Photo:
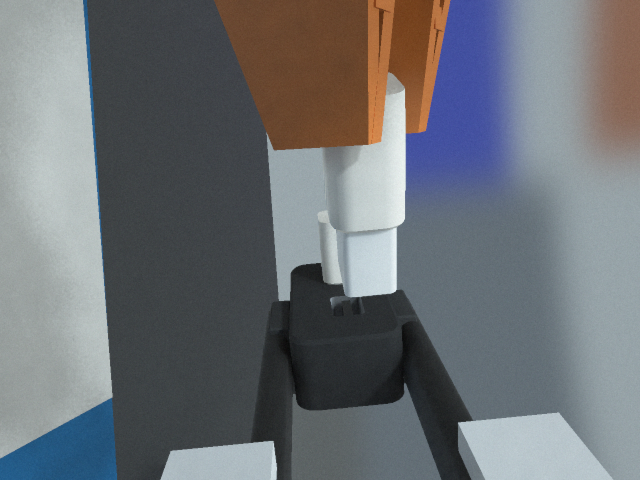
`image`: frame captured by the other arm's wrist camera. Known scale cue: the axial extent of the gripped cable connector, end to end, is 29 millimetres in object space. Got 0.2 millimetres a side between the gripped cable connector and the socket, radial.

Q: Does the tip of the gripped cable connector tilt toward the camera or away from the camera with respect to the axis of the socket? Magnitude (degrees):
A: away, 11 degrees

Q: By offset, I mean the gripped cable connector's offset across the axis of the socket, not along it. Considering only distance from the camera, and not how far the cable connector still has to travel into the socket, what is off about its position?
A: It is too close to the camera

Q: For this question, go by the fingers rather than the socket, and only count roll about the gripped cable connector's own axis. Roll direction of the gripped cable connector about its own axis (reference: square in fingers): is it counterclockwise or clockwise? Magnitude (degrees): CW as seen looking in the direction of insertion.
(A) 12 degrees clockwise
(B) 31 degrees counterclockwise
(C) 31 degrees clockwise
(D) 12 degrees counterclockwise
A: B

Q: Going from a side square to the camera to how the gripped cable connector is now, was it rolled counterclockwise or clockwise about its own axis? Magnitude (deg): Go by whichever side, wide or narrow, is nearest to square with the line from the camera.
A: counterclockwise, 7 degrees

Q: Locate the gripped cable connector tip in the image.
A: (365, 275)

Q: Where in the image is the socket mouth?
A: (347, 305)

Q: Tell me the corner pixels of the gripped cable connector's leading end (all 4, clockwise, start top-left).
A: (337, 258), (383, 253), (397, 294), (345, 299)

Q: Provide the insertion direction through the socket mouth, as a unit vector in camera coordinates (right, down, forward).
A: [0.08, 0.95, 0.31]

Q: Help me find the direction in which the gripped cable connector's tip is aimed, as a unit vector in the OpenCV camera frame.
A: [0.07, 0.87, 0.49]

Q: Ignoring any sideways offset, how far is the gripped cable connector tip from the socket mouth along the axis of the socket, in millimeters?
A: 27.2 mm

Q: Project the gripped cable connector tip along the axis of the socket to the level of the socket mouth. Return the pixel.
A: (374, 422)

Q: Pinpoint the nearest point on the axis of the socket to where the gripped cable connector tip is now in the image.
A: (339, 202)
